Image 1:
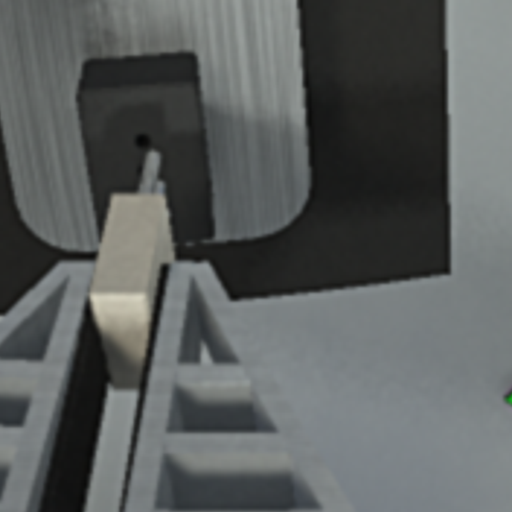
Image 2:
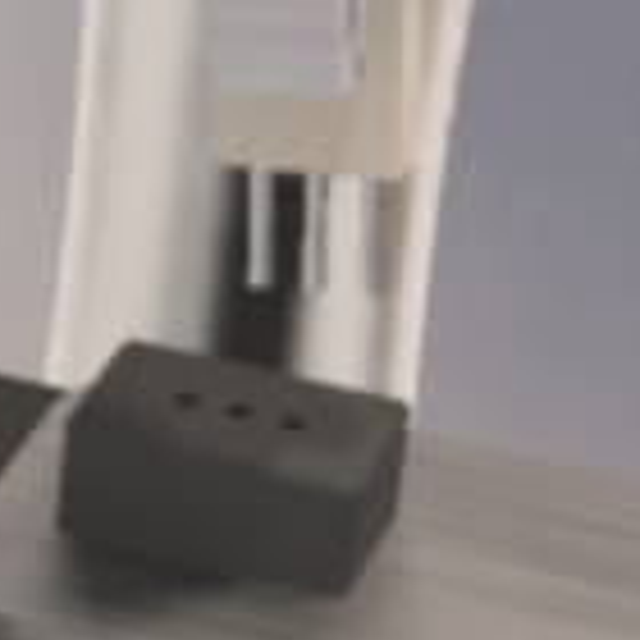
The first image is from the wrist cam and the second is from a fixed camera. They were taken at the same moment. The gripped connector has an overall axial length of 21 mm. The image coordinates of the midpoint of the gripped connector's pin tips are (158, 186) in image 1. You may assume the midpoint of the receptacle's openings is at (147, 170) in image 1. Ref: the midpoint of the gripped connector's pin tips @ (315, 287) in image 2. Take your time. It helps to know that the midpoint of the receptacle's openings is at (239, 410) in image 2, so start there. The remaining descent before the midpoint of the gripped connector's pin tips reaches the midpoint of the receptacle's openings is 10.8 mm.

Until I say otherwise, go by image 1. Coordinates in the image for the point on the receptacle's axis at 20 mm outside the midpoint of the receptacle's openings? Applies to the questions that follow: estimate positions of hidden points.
(142, 279)

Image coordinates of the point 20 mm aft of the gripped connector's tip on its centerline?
(130, 335)

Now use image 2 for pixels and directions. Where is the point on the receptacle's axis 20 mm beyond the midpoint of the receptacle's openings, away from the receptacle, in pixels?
(273, 129)

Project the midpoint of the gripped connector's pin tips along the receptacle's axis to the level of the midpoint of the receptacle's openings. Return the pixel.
(295, 438)

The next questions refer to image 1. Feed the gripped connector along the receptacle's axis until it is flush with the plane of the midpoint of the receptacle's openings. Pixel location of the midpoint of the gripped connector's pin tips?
(159, 133)

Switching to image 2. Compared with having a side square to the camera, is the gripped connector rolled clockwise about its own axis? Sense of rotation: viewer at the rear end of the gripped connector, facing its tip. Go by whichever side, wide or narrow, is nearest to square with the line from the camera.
Yes

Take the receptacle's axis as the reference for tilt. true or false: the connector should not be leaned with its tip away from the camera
false

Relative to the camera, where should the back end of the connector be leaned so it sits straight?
Toward the camera

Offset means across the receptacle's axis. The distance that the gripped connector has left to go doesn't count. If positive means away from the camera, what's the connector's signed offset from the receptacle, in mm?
-2.8 mm

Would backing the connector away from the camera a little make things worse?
No

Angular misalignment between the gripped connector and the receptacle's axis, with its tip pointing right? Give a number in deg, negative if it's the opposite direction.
6

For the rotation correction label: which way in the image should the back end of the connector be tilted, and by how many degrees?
Right, 6°

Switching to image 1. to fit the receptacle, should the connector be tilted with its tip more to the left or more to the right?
left
